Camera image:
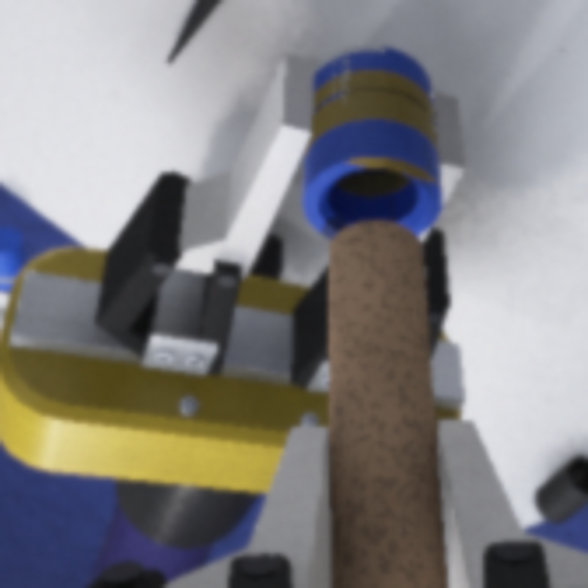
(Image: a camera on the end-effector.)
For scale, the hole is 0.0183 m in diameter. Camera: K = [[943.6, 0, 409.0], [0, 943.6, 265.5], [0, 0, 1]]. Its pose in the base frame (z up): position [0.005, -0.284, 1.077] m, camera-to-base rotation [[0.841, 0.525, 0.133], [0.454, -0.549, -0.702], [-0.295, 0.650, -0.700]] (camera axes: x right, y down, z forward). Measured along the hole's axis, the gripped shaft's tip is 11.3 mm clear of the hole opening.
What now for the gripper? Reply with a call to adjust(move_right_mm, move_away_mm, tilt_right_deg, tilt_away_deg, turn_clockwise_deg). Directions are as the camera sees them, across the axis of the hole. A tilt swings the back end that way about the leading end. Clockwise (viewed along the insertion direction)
adjust(0.0, 0.0, 0, 0, 0)
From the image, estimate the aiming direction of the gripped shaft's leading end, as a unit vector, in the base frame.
[-0.39, 0.00, -0.92]
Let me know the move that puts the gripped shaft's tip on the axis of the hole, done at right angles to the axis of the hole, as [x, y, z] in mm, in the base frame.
[0.0, 0.0, 0.0]
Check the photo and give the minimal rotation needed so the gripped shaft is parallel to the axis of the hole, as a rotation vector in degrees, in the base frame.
[0, 0, 0]
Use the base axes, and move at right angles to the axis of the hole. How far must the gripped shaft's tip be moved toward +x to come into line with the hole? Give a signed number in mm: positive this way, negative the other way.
0.0
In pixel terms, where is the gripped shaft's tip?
(375,250)
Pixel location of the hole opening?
(373,205)
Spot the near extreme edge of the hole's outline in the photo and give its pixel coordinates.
(372,174)
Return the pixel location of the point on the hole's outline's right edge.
(419,203)
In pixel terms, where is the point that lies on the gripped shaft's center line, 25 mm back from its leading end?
(380,363)
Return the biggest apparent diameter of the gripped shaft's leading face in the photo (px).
93
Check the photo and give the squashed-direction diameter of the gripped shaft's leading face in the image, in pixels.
57
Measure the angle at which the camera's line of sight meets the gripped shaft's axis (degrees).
53
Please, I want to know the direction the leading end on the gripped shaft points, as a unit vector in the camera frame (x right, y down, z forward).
[-0.05, -0.80, 0.59]
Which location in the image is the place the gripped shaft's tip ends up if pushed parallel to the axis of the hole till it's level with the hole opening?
(373,205)
